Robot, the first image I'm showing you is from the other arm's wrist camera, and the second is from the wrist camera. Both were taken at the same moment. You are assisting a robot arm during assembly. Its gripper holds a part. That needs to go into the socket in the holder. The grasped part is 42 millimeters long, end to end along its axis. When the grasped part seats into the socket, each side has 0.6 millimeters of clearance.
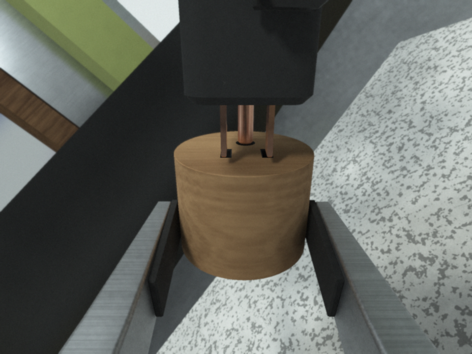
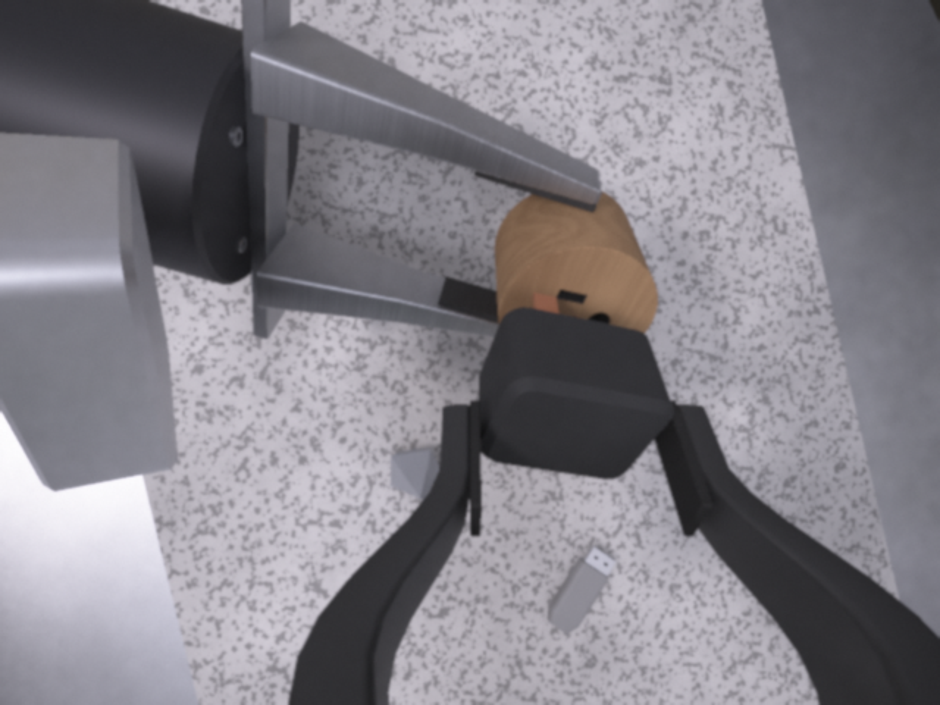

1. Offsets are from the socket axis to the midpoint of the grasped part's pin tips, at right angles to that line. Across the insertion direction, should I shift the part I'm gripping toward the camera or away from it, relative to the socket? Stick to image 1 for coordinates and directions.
I should shift it away from the camera.
